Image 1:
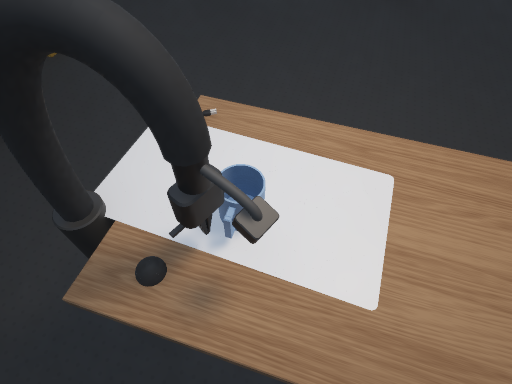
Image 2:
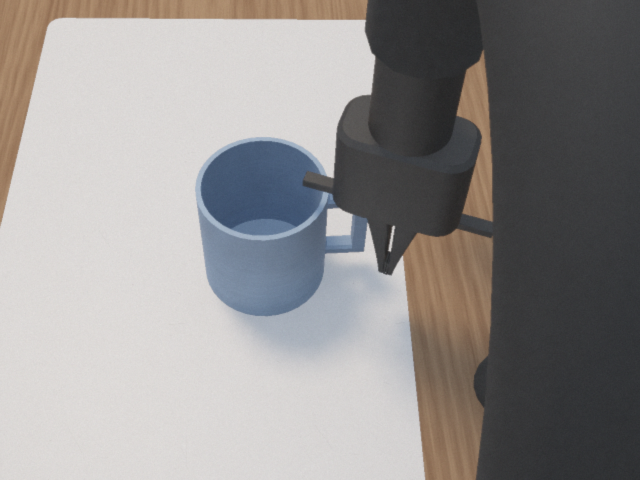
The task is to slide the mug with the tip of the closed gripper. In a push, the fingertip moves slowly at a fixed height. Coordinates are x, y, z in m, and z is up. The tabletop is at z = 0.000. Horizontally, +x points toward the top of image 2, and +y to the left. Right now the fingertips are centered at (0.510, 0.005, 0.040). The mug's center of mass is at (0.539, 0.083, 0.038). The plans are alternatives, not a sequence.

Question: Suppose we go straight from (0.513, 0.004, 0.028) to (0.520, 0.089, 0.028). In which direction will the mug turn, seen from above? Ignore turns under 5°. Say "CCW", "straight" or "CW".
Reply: CW

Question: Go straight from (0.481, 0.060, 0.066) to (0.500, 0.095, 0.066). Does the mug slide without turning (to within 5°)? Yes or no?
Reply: No

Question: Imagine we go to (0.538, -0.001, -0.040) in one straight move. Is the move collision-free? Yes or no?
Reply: No

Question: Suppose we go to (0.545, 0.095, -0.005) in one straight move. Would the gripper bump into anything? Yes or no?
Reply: Yes
